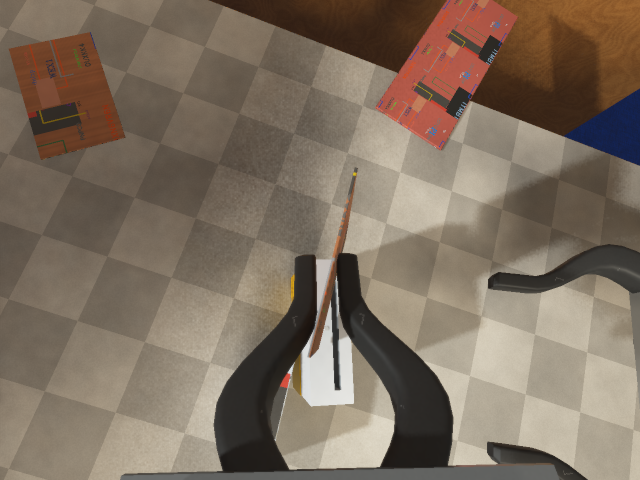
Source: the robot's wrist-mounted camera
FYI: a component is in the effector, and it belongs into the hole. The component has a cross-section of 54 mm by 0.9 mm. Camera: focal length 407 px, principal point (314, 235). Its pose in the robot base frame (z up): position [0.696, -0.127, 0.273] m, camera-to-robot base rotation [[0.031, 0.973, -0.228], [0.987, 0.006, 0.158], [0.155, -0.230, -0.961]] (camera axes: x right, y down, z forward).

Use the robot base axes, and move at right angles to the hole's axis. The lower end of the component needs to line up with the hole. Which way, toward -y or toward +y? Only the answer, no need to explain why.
+y
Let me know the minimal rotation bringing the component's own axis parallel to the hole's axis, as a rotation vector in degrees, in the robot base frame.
[-11, 1, 0]
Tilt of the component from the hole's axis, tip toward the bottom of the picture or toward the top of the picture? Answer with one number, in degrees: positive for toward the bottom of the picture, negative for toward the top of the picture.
0.7
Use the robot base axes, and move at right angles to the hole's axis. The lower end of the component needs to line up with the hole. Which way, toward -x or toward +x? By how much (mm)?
17 mm +x
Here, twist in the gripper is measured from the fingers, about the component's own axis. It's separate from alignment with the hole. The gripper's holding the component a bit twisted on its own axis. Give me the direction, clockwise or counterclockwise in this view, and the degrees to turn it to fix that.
Counterclockwise, 16.3°
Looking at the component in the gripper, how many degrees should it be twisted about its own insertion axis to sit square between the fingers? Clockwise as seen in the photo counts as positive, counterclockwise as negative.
-16.3°
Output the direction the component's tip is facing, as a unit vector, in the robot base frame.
[0.02, 0.19, -0.98]
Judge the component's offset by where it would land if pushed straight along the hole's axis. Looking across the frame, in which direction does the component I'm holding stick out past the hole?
To the left.
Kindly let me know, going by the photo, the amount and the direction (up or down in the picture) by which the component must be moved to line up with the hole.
Down, 17 mm
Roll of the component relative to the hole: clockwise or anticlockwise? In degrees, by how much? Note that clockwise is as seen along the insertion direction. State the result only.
16.3 deg clockwise
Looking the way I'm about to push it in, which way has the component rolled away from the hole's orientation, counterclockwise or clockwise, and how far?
Clockwise, 16.3°.
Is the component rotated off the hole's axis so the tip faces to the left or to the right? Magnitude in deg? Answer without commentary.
10.9 deg right
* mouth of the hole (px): (335, 328)
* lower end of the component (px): (331, 291)
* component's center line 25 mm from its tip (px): (332, 285)
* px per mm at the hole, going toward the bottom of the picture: 2.1
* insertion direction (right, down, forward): [-0.16, 0.23, 0.96]
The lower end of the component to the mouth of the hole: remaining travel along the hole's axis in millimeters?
Hard to tell when looking along the axis: probably 0 to 15 mm. A side view would settle it.
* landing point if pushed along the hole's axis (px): (329, 292)
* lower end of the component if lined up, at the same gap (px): (337, 328)
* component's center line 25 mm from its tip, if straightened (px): (343, 286)
